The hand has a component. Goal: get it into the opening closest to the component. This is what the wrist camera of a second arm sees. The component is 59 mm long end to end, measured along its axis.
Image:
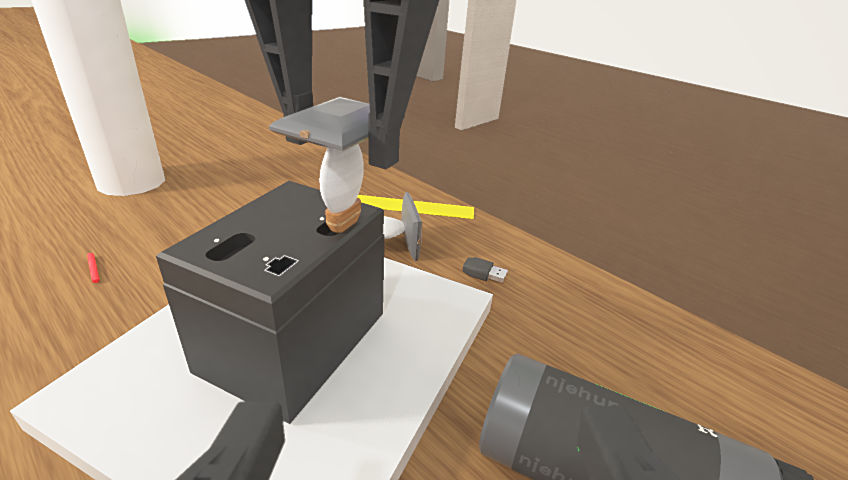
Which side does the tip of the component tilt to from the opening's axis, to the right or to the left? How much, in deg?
Left, 0.1 deg
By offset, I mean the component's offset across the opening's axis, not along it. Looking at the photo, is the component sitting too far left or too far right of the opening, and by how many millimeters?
Too far right, 3.9 mm
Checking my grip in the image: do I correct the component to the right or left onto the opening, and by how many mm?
Left, 3.9 mm
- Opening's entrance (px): (336, 223)
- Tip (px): (344, 224)
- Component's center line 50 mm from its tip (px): (341, 128)
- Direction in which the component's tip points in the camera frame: [-0.07, 0.84, 0.54]
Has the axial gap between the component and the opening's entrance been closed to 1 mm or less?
Yes
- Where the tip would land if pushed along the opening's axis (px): (344, 224)
